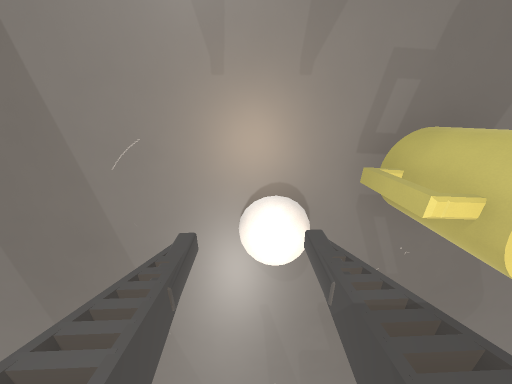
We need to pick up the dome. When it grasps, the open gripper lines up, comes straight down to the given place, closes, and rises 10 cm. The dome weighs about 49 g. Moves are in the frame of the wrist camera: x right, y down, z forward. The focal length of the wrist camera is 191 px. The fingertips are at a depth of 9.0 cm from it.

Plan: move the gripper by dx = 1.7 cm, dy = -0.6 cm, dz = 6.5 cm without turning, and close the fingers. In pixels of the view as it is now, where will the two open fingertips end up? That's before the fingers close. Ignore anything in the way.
[243, 212] and [305, 211]

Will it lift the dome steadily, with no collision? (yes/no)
no

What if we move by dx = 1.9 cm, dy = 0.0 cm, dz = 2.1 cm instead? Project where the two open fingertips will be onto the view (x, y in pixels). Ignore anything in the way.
[241, 232] and [327, 230]

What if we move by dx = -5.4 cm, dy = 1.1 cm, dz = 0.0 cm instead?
[82, 265] and [191, 262]

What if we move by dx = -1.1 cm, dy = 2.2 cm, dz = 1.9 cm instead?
[189, 271] and [277, 268]

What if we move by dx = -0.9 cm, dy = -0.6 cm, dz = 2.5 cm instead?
[195, 220] and [279, 218]

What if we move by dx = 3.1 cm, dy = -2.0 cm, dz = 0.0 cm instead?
[263, 198] and [368, 196]

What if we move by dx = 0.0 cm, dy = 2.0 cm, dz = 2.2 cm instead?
[209, 266] and [294, 263]

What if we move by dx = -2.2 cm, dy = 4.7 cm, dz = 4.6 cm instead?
[187, 290] and [257, 288]

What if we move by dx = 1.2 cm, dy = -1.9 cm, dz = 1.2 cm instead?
[228, 200] and [322, 198]
